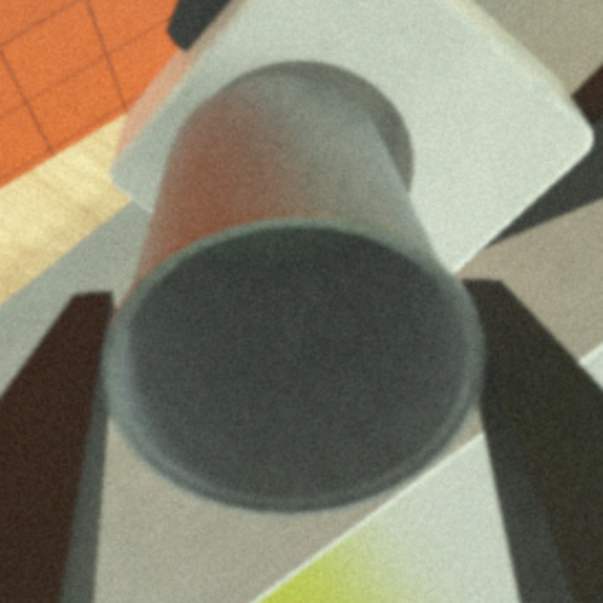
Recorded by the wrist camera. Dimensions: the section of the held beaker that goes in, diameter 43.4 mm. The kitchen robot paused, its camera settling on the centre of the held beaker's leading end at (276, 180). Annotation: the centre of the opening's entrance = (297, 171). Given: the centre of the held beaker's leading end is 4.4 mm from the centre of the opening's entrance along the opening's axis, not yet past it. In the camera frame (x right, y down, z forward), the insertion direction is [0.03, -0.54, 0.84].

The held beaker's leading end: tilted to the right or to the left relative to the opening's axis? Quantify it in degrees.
Left, 2°

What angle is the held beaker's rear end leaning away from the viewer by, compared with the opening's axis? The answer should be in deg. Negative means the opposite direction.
2

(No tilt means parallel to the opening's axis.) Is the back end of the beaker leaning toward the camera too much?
No

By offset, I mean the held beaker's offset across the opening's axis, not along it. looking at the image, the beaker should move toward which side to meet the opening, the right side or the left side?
the right side

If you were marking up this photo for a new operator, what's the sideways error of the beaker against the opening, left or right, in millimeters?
Left, 4.3 mm

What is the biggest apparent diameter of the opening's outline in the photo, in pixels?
231 px

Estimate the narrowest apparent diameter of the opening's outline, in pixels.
209 px

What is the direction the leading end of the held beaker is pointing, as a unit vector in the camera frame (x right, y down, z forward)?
[-0.01, -0.57, 0.82]

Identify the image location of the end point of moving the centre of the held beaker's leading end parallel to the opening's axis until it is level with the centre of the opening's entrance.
(276, 170)

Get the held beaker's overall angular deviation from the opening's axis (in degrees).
3°
